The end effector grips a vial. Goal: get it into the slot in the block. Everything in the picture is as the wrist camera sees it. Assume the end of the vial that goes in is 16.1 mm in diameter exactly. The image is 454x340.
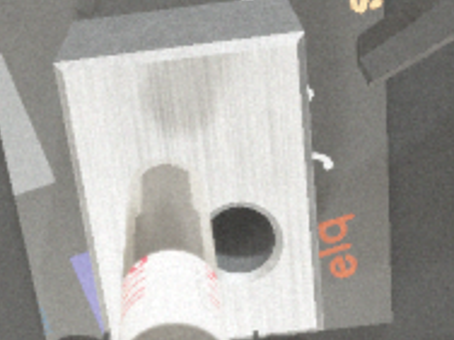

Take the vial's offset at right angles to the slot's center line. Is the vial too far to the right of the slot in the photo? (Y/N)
N
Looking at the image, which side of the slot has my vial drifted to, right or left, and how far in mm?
Left, 15.1 mm
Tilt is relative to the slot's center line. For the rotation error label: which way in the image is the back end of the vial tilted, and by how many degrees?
Right, 2°
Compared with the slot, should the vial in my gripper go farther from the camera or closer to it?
It should go farther from the camera.
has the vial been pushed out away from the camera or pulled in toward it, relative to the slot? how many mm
pulled in toward the camera, 19.3 mm
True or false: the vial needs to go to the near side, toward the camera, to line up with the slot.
False
